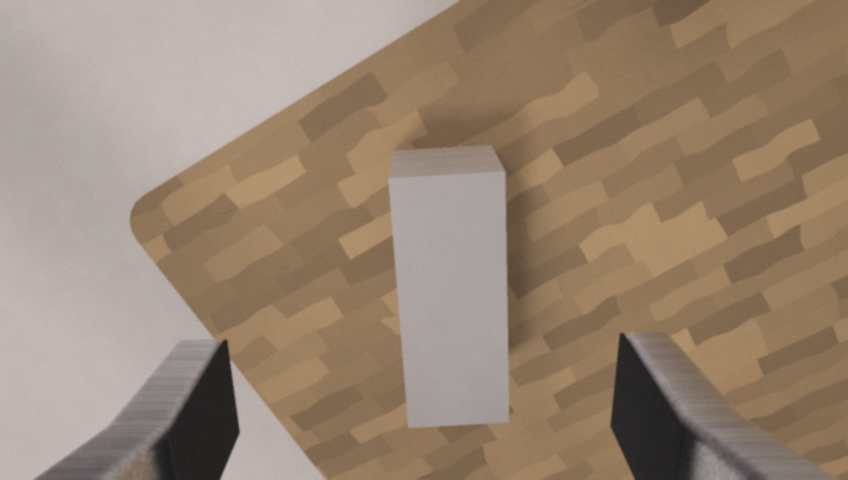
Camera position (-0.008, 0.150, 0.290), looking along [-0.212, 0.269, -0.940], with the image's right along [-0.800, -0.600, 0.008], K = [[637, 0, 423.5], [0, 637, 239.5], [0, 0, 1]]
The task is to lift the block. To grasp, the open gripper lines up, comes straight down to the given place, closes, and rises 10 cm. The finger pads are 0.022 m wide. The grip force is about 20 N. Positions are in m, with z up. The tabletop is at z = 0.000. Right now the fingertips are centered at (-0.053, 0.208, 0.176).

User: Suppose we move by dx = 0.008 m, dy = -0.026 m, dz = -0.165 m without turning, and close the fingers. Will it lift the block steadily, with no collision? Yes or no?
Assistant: No

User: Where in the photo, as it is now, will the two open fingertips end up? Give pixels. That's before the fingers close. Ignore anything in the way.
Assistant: (352, 126) and (532, 123)

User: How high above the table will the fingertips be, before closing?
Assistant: 0.011 m

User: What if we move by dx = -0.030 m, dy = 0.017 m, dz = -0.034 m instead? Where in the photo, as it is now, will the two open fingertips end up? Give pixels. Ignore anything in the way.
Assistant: (329, 415) and (617, 410)
